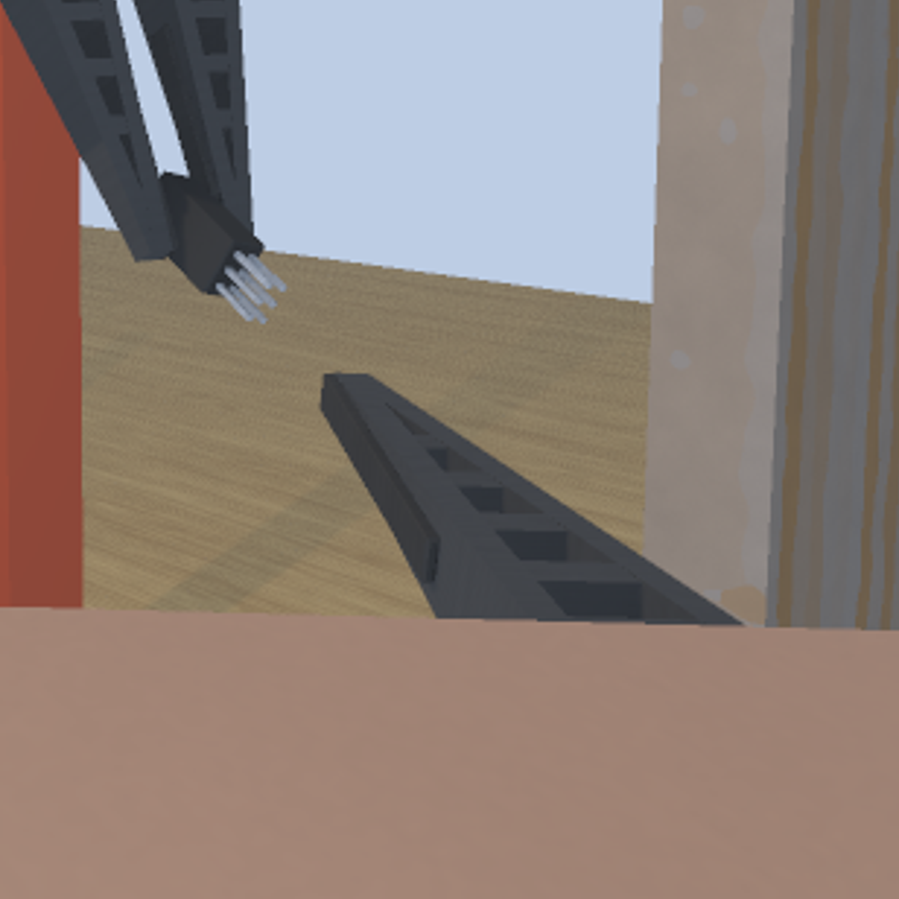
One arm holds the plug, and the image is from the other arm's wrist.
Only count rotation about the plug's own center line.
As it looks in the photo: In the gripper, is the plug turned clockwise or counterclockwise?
Clockwise
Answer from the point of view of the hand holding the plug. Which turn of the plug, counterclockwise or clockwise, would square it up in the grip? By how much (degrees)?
16° clockwise
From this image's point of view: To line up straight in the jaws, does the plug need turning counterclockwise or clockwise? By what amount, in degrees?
16° counterclockwise
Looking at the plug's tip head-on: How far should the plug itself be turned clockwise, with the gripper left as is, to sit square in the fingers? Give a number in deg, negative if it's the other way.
-16
